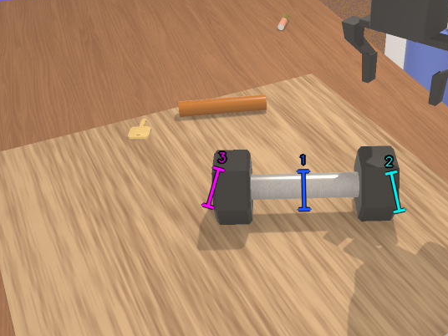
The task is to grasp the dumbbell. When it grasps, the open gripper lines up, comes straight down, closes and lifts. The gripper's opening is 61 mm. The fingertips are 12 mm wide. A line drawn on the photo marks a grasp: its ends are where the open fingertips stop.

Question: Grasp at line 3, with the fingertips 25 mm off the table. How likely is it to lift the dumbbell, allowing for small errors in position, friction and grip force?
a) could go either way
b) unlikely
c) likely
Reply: b
